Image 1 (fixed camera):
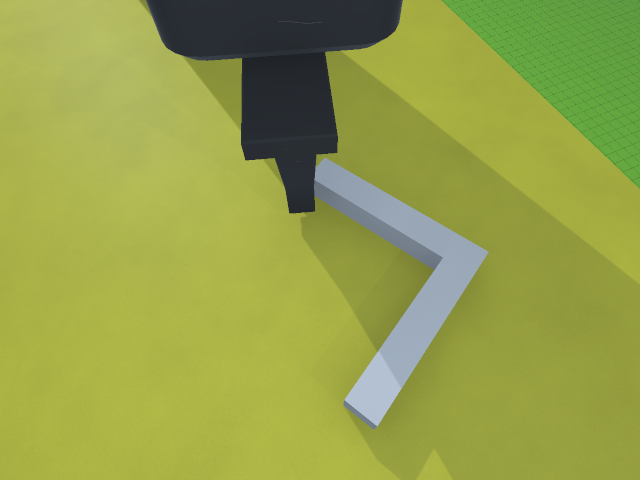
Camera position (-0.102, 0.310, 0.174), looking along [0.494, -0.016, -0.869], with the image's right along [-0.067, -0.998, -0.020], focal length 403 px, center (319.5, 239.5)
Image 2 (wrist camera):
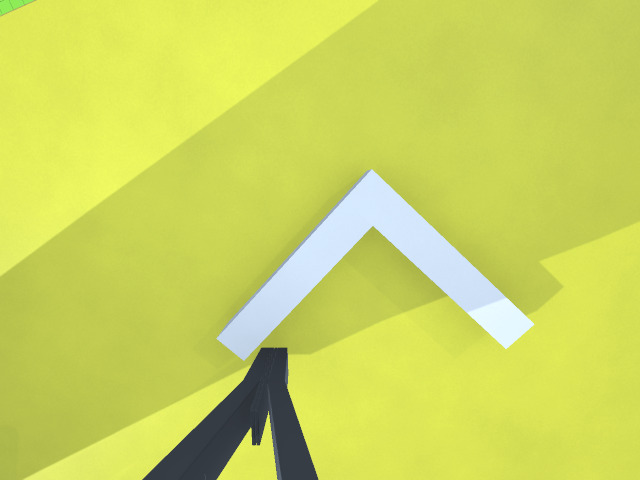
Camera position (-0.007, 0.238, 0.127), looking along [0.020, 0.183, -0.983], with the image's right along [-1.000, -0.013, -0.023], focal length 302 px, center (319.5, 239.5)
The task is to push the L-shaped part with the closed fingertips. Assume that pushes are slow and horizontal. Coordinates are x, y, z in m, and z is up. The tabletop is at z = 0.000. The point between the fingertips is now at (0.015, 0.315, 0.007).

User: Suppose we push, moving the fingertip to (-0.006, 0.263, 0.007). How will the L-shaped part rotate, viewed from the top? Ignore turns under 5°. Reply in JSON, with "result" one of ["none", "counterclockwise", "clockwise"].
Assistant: {"result": "clockwise"}
